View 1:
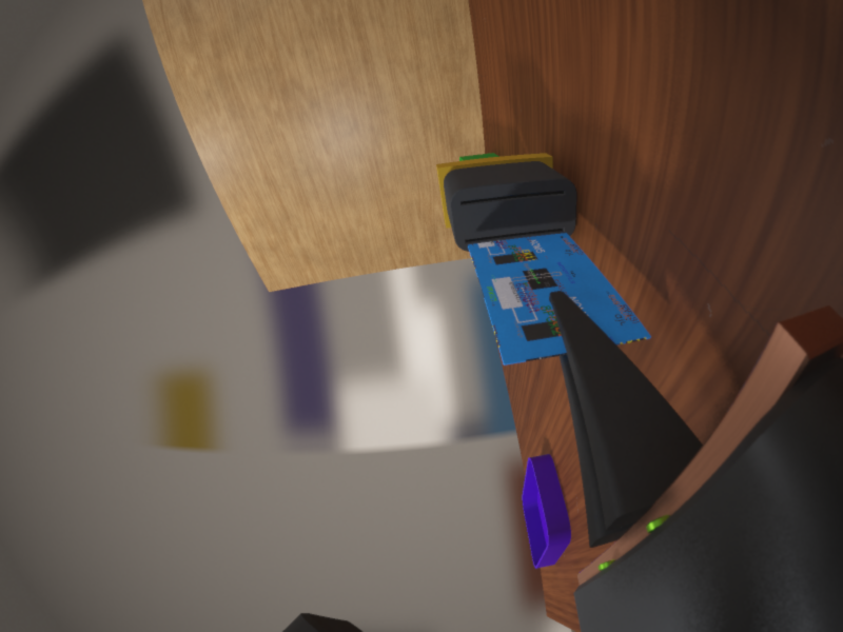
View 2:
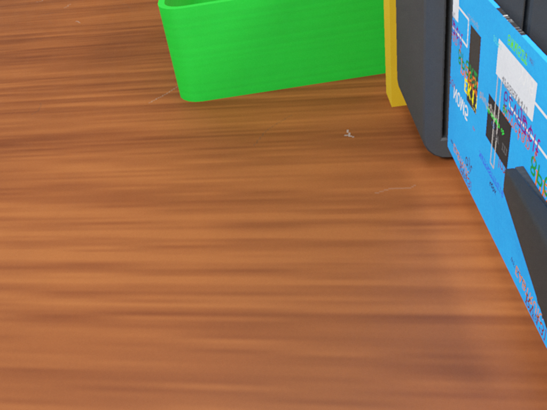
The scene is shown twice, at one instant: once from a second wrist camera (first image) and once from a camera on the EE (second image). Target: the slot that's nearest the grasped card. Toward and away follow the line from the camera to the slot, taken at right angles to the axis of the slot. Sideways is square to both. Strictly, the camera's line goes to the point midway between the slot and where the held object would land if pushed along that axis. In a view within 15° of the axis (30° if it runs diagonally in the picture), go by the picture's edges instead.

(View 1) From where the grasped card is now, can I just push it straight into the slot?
Yes. It's lined up and straight, so push it straight in.
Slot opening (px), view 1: (516, 235)
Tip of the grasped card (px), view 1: (518, 238)
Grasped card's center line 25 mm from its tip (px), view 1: (532, 261)
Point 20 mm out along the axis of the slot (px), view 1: (526, 251)
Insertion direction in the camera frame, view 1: [-0.02, -0.60, 0.80]
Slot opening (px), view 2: (447, 56)
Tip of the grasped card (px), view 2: (452, 63)
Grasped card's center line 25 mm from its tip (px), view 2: (478, 104)
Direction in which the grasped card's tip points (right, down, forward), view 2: [-0.03, -0.59, 0.80]
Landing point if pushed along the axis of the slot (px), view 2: (447, 55)
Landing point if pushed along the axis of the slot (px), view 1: (515, 235)
